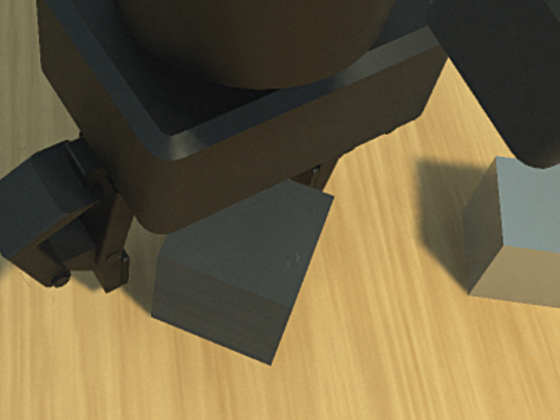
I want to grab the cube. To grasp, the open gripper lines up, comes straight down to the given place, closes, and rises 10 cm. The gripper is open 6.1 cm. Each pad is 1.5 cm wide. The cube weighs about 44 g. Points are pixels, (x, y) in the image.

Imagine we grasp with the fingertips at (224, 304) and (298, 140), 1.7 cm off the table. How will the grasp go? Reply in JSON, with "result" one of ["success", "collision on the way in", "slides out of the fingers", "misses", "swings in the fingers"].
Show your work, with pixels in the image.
Way in: a finger hits the cube at (258, 284).
Answer: {"result": "collision on the way in"}
